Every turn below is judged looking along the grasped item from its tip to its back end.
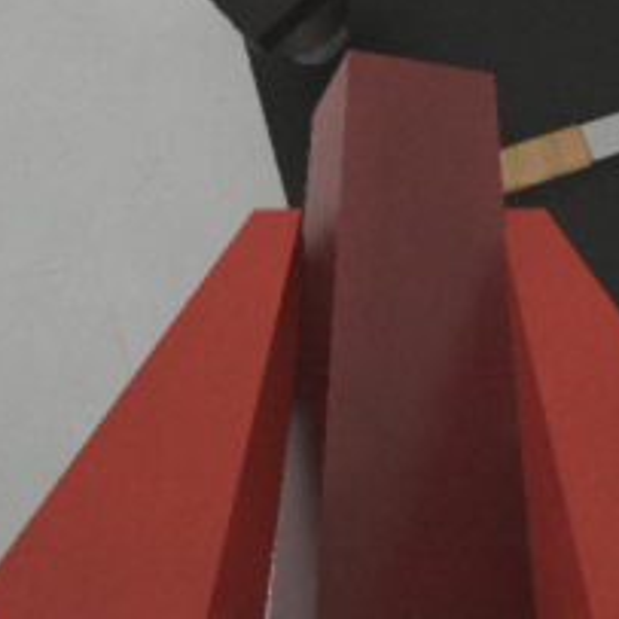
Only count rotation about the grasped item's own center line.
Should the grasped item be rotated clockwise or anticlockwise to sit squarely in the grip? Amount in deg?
Clockwise, 18 deg
